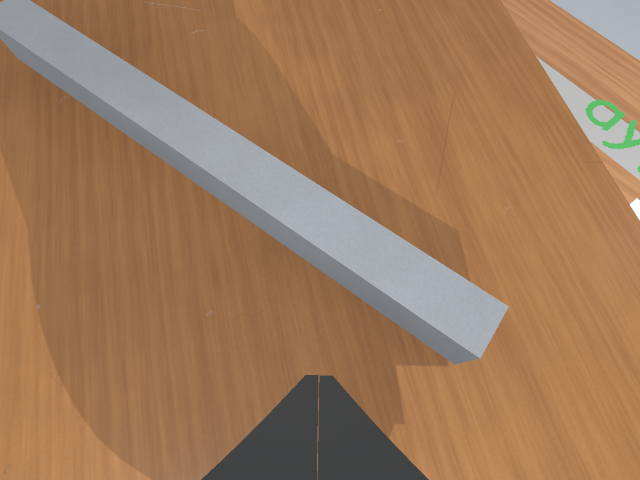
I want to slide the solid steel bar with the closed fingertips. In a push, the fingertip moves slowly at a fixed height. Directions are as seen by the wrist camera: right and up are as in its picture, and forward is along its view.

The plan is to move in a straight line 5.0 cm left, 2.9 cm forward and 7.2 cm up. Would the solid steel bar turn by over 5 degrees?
No

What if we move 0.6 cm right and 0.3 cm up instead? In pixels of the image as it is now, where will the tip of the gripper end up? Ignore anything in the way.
(340, 378)

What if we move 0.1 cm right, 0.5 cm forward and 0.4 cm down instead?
(322, 398)
